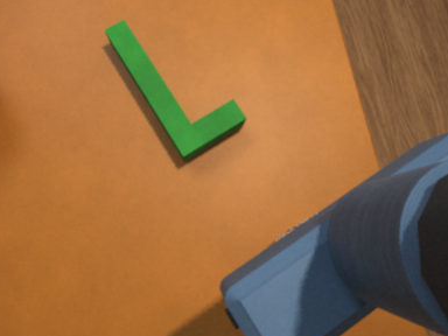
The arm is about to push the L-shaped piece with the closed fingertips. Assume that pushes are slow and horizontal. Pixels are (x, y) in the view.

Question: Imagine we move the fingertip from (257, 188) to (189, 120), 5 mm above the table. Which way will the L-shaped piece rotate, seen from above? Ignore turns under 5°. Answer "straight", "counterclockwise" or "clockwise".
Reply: straight
